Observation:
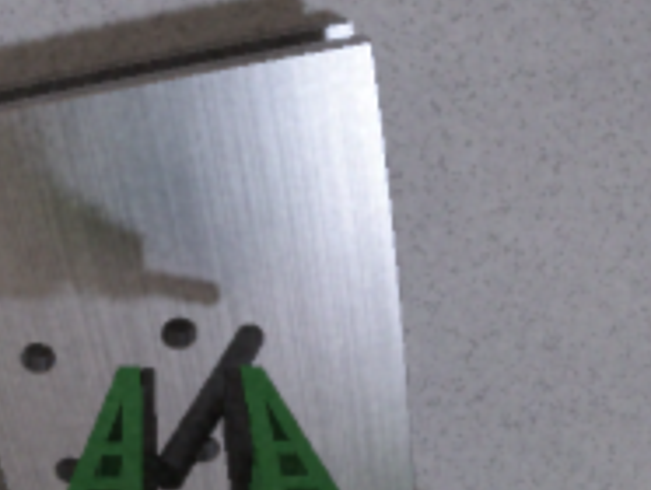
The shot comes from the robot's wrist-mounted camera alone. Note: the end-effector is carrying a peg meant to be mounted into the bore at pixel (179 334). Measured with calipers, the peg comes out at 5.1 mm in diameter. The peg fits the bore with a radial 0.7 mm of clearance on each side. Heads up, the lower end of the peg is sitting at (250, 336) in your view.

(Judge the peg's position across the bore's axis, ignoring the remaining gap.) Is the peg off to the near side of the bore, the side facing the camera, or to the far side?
near

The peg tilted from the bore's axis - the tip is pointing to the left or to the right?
right

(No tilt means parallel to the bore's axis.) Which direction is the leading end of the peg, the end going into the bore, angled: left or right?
right

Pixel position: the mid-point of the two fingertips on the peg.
(189, 399)

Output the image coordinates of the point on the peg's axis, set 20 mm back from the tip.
(215, 396)

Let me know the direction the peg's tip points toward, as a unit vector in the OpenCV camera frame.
[0.37, -0.35, 0.86]

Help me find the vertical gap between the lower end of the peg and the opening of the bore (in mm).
11.5

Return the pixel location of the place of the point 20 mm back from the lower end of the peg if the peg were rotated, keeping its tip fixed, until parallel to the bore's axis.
(264, 399)

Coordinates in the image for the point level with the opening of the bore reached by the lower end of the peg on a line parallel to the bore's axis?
(243, 305)

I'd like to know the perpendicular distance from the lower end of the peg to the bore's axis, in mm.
13.0
